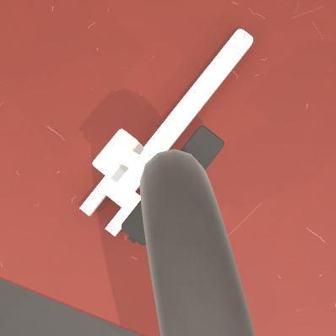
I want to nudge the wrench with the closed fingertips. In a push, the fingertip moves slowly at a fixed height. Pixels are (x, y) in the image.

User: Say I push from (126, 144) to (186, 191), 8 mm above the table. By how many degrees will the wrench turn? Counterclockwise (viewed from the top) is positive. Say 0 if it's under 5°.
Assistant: 28
